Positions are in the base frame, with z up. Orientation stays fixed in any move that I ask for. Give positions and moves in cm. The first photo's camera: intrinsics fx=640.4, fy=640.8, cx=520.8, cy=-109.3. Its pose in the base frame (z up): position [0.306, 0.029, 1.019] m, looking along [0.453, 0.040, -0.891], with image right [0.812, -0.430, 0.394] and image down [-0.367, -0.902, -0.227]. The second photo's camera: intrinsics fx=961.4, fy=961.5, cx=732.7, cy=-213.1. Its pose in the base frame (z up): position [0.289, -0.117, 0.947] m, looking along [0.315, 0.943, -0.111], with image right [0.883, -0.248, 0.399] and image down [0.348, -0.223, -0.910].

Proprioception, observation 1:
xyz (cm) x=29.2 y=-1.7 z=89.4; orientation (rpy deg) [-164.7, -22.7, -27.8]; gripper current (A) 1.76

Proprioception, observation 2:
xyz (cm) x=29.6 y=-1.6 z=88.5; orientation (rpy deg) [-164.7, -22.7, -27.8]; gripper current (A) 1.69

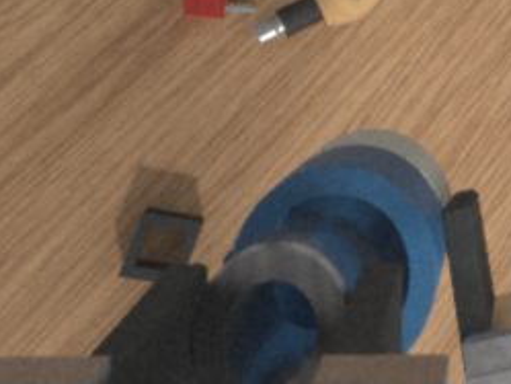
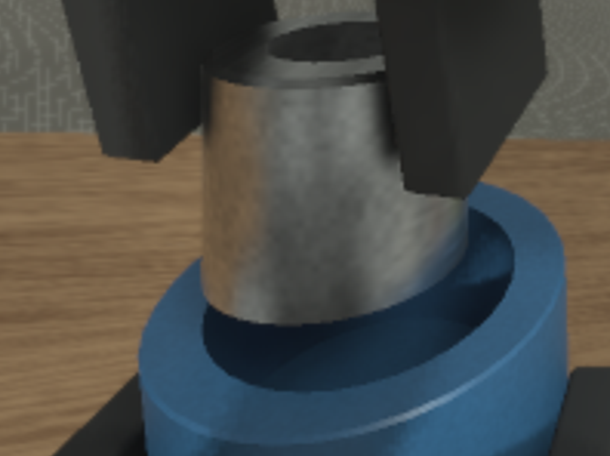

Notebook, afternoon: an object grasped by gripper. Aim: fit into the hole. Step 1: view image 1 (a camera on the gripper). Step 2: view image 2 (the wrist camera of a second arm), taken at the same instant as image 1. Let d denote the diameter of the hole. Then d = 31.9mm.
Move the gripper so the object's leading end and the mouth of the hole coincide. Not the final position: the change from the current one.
x=0.4 y=-0.1 z=-0.2

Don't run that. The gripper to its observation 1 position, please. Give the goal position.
x=29.2 y=-1.7 z=89.4
